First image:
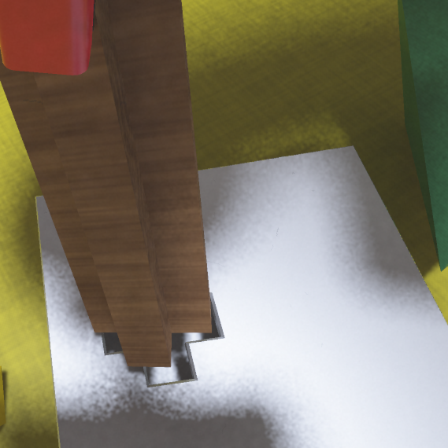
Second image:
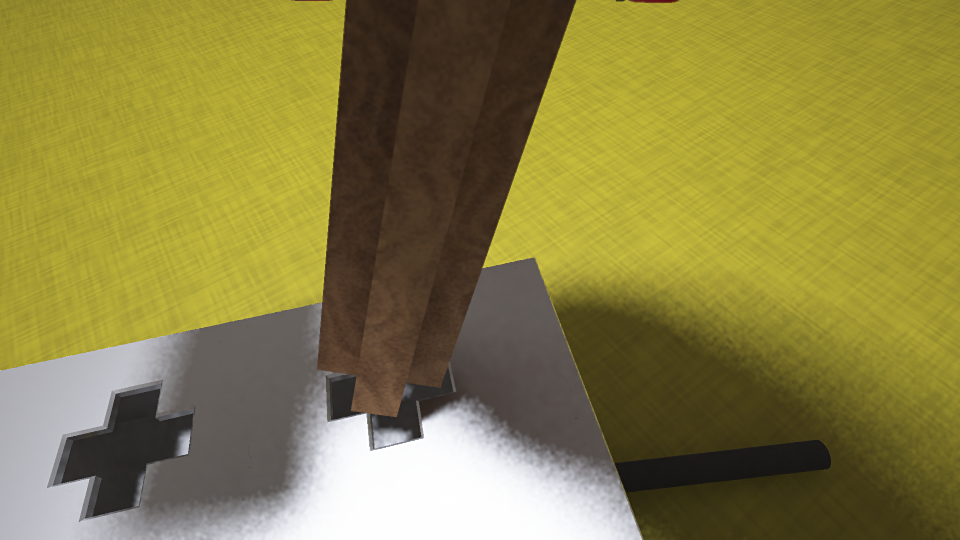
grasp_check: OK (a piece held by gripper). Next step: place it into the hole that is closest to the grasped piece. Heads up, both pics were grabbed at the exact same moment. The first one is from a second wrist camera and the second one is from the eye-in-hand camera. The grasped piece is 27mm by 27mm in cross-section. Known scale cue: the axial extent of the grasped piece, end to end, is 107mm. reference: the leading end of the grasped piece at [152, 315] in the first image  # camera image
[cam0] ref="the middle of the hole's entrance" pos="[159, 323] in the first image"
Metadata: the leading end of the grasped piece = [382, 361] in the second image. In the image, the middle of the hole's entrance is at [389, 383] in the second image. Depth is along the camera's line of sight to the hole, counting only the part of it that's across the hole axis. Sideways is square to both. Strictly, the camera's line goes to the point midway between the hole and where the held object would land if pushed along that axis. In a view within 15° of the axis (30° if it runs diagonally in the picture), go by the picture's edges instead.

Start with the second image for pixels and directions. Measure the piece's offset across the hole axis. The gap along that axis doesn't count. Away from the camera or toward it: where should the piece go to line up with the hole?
Toward it
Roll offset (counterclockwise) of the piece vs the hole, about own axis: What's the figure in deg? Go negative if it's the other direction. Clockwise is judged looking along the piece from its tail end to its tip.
-13
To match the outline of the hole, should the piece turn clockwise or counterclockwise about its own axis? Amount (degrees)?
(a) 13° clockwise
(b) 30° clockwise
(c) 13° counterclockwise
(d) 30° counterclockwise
c
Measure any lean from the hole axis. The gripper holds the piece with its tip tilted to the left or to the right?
The tip is tilted to the left.
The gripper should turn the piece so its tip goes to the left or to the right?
So the tip goes to the right.
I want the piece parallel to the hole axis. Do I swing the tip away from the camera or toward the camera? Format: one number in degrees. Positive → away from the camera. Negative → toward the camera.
1
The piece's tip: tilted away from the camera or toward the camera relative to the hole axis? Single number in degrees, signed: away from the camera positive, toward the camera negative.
-1
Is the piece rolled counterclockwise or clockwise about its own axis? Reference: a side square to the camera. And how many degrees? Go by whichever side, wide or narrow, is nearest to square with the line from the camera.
Counterclockwise, 2°
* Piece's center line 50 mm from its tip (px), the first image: [111, 140]
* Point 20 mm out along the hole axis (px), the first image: [164, 295]
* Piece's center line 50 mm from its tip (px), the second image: [422, 174]
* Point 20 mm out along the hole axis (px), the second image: [370, 340]
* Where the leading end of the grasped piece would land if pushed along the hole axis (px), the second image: [388, 375]
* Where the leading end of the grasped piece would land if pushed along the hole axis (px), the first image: [150, 324]
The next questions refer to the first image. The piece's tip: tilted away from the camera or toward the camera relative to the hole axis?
Toward
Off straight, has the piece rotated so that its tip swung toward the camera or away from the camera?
Toward the camera
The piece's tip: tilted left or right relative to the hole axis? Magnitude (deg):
Right, 13°
